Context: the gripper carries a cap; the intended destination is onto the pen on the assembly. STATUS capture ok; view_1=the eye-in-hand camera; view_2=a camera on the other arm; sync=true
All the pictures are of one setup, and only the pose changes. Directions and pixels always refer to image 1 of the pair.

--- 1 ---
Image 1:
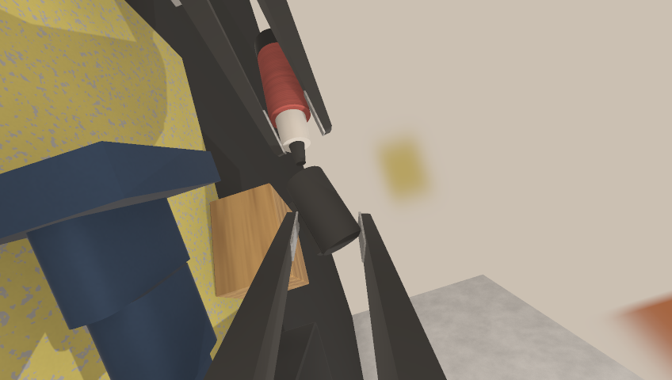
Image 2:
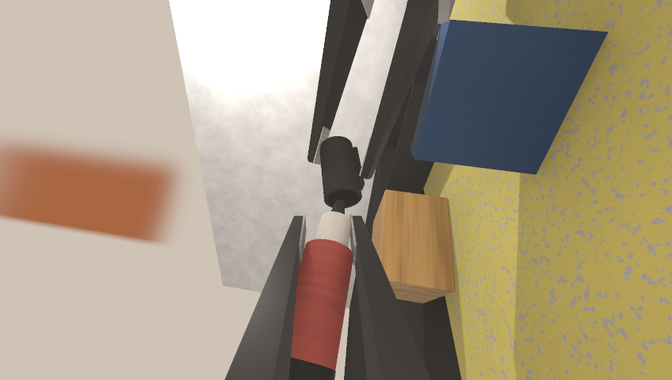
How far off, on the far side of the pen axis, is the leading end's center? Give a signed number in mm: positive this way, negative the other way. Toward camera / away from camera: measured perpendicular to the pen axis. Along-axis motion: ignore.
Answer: 5
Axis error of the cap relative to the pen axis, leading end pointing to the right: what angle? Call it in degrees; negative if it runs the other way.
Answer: -16
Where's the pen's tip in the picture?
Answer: (300, 163)

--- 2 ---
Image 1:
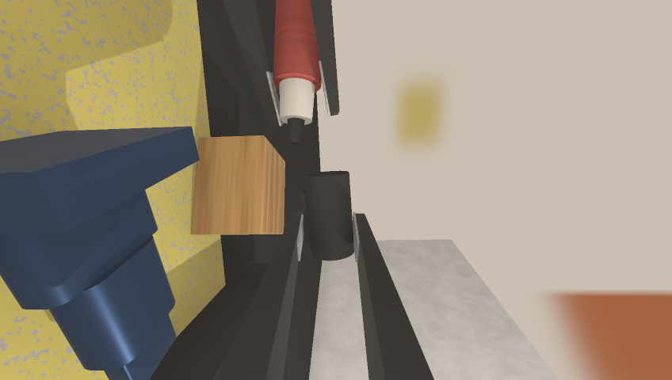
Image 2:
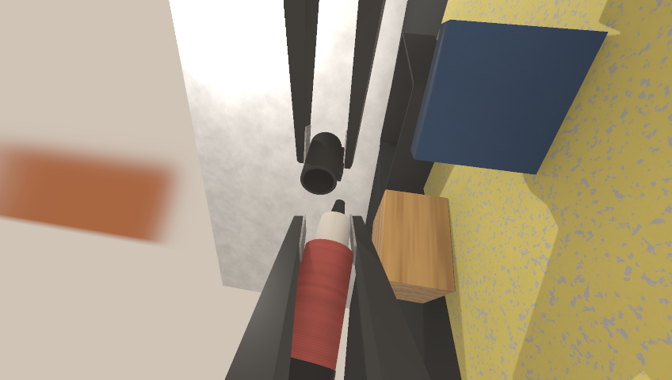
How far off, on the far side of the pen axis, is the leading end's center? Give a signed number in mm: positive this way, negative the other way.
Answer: 1
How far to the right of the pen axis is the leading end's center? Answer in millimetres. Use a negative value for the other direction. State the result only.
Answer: 14
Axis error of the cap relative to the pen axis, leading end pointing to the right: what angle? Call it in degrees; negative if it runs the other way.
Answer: -7
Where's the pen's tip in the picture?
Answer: (295, 143)

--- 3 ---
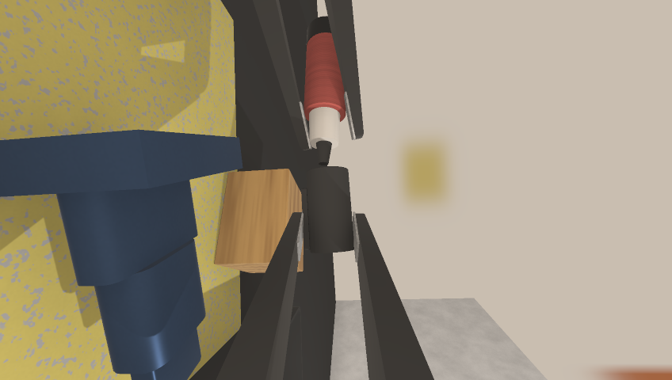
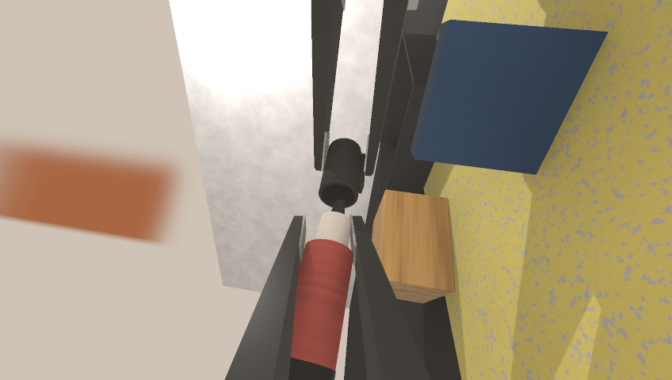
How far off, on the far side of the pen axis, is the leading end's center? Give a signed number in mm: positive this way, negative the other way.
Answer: 0
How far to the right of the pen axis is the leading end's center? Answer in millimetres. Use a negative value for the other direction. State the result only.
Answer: 2
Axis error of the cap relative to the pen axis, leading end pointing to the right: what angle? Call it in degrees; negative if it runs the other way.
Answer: -5
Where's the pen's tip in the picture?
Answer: (323, 163)

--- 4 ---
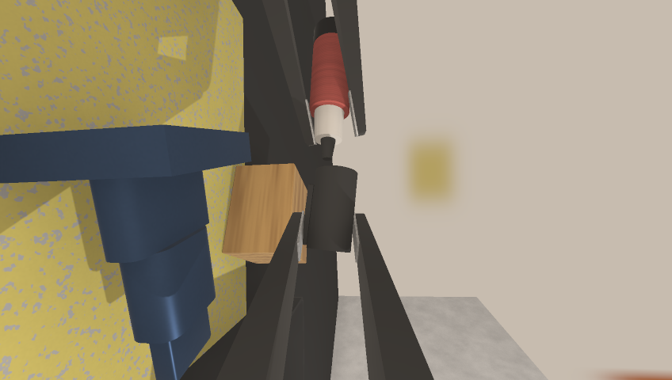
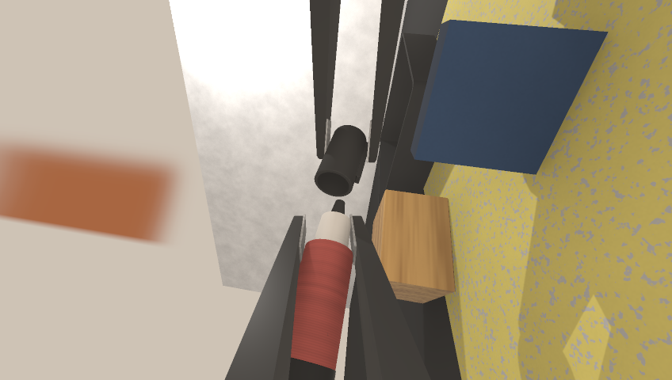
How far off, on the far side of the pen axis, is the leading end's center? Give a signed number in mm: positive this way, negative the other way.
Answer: -4
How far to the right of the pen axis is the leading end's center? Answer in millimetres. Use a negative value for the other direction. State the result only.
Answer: 5
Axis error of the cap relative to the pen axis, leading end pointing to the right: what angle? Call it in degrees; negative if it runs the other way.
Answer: 4
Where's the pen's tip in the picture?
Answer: (327, 159)

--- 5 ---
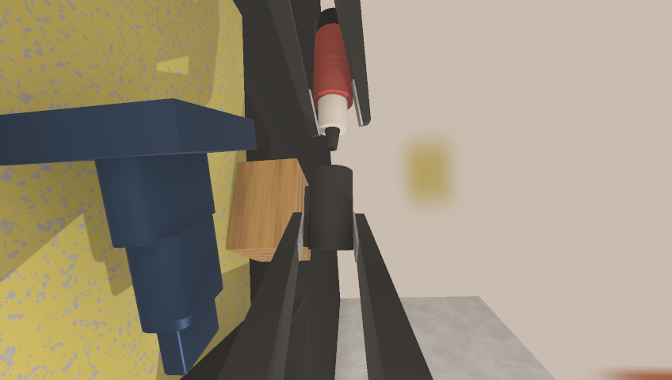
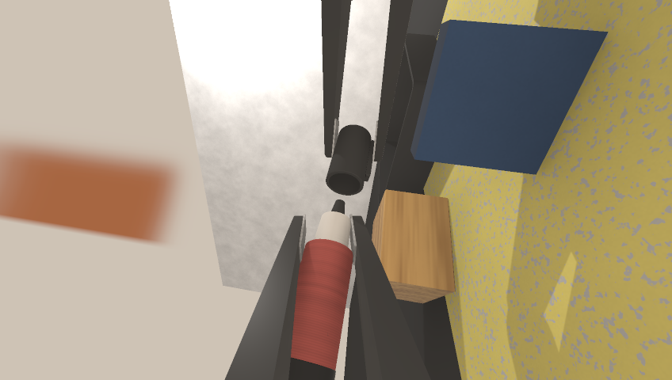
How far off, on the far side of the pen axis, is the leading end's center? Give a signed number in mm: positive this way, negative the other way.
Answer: 0
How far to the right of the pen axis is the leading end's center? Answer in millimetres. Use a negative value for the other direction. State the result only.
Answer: 0
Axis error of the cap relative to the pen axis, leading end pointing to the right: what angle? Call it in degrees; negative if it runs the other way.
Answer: 0
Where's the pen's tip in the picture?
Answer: (332, 149)

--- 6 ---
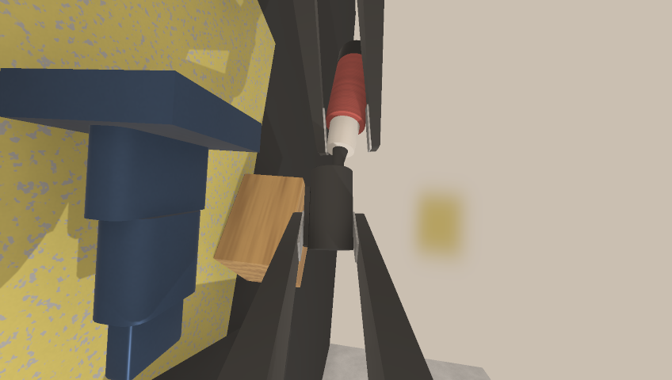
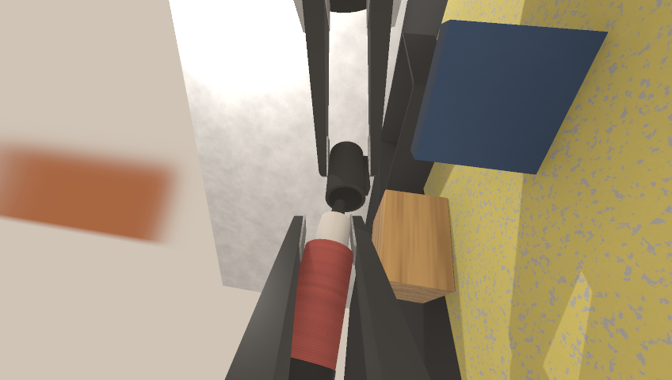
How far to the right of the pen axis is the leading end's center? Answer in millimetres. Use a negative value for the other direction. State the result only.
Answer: -2
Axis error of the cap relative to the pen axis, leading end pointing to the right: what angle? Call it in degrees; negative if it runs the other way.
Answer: -9
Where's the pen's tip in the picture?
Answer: (337, 168)
